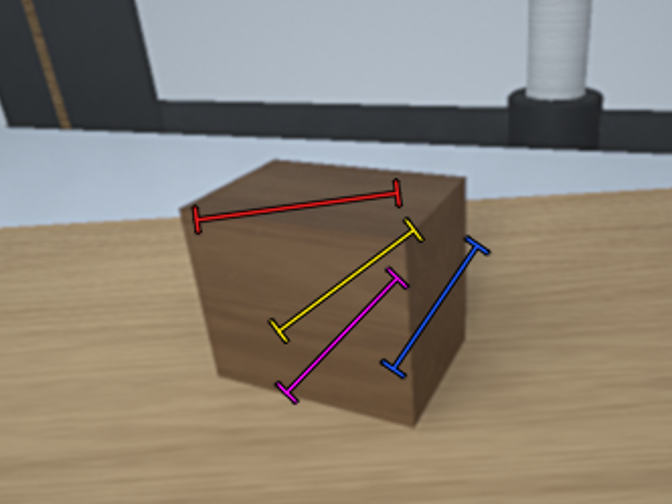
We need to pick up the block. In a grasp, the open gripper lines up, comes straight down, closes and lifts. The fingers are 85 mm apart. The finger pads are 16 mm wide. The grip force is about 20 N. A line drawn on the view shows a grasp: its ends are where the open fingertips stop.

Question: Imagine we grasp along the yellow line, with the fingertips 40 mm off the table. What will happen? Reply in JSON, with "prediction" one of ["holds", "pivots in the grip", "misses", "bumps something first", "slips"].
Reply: {"prediction": "holds"}
